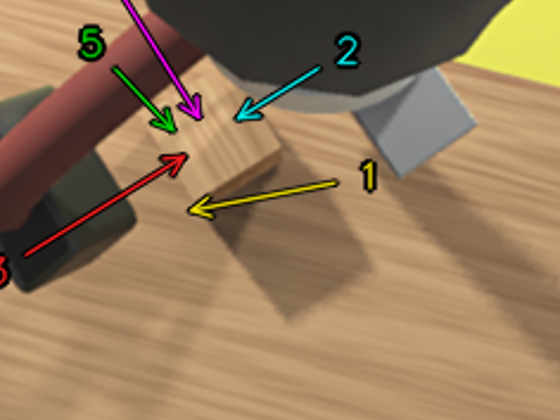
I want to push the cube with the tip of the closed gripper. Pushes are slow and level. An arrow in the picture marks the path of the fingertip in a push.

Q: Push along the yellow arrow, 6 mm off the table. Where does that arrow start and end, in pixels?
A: From (335, 182) to (191, 210)

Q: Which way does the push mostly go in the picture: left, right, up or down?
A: left

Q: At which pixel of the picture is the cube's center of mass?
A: (213, 138)

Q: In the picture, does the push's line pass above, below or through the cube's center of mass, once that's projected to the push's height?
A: Below it

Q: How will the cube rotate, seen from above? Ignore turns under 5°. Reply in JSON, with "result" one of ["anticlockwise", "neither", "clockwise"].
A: {"result": "clockwise"}
